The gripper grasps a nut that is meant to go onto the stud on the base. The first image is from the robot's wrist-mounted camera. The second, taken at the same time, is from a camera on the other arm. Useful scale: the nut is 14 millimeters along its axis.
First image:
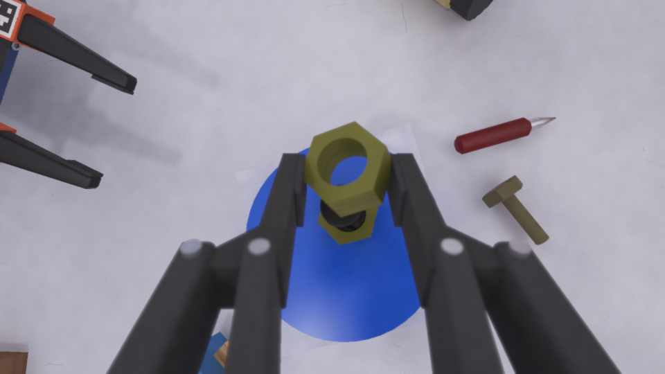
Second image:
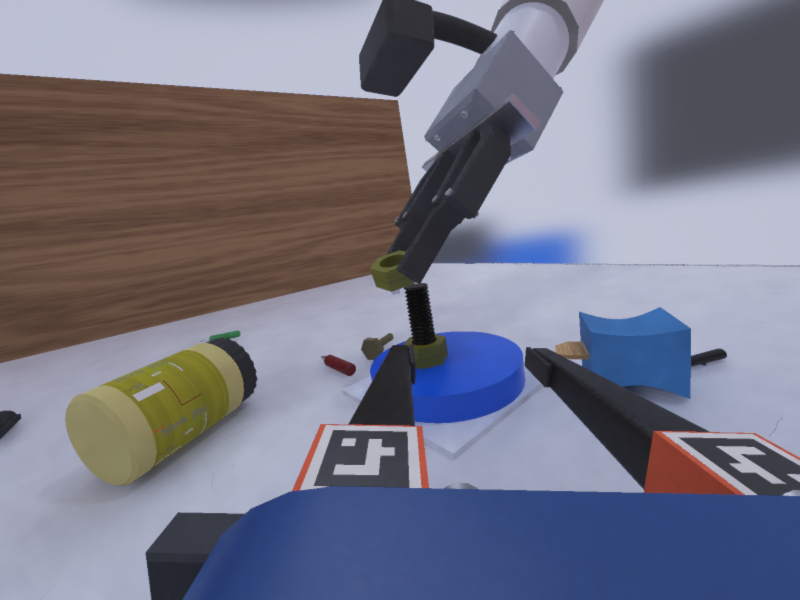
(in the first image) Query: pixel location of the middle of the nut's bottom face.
(353, 177)
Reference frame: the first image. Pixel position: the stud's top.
(340, 205)
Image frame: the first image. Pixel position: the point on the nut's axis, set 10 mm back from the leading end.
(345, 165)
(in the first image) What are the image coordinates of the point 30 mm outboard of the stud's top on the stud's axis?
(330, 194)
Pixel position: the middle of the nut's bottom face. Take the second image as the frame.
(398, 279)
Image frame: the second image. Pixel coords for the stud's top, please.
(415, 285)
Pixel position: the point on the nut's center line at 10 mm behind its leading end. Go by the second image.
(394, 265)
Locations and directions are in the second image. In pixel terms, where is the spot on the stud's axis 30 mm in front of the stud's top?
(408, 238)
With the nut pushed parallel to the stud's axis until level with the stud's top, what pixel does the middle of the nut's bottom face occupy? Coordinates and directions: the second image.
(399, 287)
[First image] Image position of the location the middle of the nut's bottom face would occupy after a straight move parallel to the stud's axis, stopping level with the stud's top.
(354, 180)
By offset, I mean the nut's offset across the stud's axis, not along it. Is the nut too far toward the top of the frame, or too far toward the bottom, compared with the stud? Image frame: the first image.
Too far toward the top
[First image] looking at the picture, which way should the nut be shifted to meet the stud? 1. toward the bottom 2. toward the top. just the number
1
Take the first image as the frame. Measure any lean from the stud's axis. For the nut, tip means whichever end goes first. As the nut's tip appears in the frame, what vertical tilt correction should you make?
Tip tilted up
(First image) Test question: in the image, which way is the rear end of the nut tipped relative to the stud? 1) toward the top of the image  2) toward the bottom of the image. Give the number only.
1
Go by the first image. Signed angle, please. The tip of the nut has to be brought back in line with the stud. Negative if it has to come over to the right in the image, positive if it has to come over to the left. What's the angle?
13°
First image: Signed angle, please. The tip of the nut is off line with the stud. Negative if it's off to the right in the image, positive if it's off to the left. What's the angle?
-13°
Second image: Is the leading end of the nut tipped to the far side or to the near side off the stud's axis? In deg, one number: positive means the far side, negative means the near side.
18
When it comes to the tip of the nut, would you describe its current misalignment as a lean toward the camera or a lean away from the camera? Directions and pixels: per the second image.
Away
